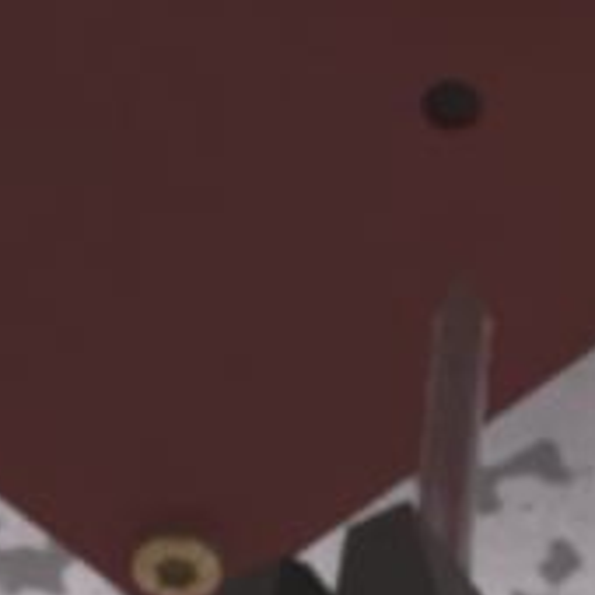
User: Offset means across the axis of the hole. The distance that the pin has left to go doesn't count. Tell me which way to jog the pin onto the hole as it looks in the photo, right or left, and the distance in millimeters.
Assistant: Left, 1.1 millimeters
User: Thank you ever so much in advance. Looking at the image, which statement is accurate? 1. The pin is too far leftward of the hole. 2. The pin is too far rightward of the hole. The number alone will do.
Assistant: 2
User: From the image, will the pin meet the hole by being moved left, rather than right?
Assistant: Yes
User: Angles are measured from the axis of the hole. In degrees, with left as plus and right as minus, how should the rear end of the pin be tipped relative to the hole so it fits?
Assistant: -2°
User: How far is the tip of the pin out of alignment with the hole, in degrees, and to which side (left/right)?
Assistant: 2 degrees, right
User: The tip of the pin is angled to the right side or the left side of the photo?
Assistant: It is angled to the right side.
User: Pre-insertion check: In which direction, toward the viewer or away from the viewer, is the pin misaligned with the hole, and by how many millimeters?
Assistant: Away from the viewer, 3.8 mm
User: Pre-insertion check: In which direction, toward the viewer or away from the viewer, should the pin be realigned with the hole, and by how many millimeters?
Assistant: Toward the viewer, 3.8 mm
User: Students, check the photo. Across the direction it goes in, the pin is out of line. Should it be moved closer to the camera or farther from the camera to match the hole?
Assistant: Closer
